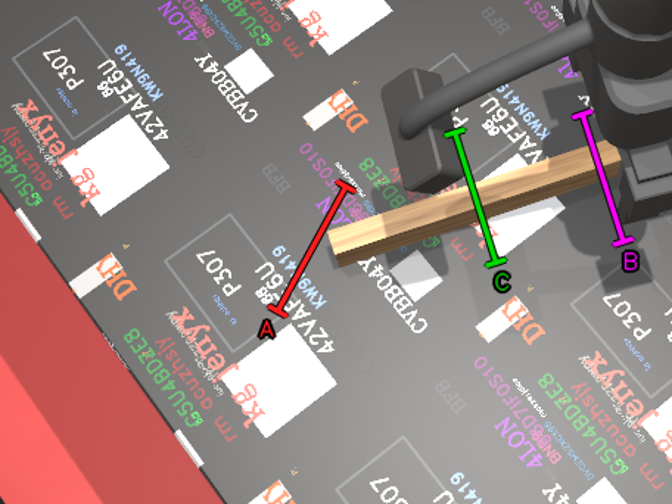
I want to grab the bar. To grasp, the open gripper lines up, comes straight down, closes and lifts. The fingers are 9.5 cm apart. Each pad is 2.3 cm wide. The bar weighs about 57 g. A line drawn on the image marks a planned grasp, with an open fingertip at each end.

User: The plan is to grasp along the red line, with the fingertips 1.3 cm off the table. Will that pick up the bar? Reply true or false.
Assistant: false
